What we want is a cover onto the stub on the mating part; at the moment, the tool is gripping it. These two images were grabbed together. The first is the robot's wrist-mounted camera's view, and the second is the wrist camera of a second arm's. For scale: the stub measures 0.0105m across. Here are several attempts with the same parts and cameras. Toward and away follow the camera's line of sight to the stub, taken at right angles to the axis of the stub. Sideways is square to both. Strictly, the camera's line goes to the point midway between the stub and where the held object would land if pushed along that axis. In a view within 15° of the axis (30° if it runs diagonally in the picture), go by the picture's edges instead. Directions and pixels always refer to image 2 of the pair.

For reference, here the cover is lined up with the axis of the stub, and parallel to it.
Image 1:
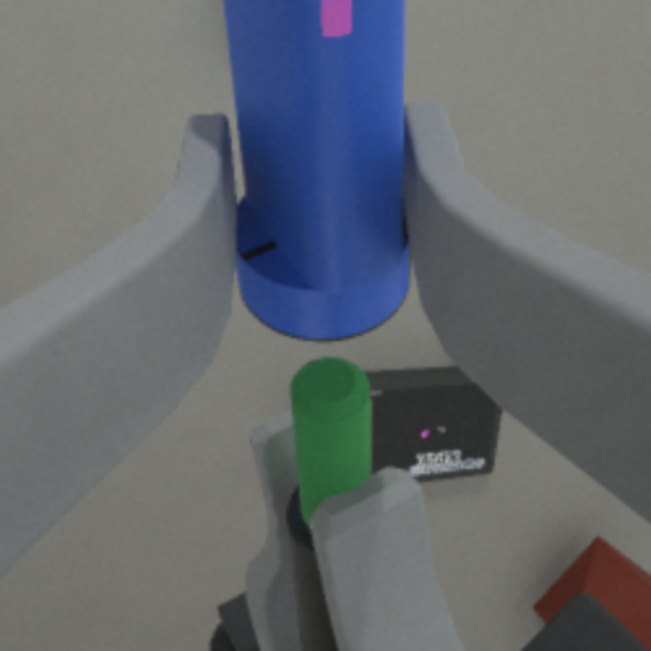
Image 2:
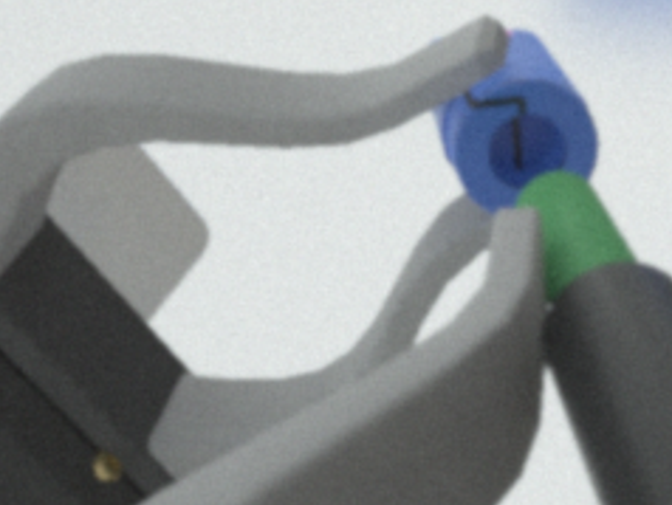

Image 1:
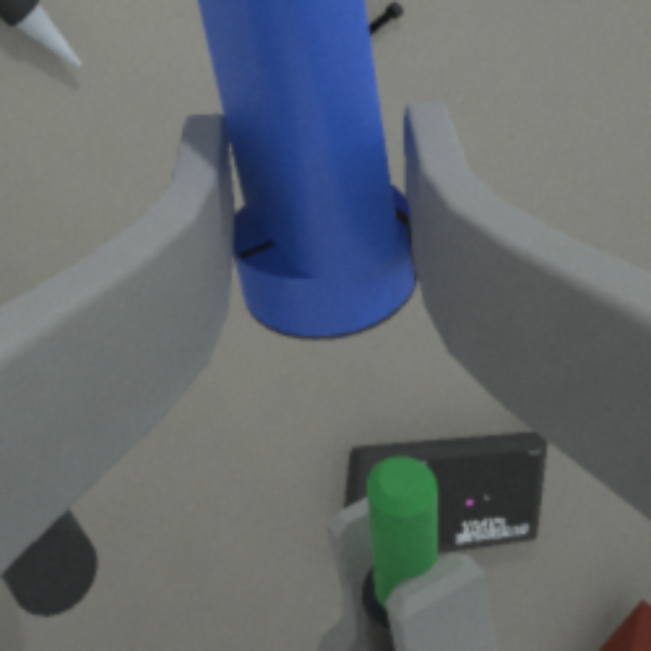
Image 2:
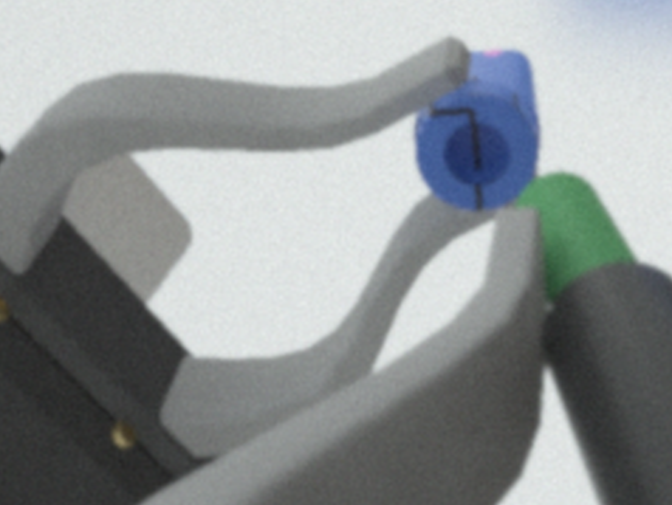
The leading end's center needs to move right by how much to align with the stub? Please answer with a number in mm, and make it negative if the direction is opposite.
7.0
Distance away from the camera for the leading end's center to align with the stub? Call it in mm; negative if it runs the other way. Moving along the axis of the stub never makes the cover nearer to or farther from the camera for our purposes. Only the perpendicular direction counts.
-8.9
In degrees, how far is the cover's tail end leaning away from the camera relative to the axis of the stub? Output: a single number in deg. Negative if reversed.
3
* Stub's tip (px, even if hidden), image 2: (555, 206)
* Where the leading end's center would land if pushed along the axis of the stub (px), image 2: (528, 289)
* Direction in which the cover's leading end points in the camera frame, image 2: [0.06, 0.38, -0.92]
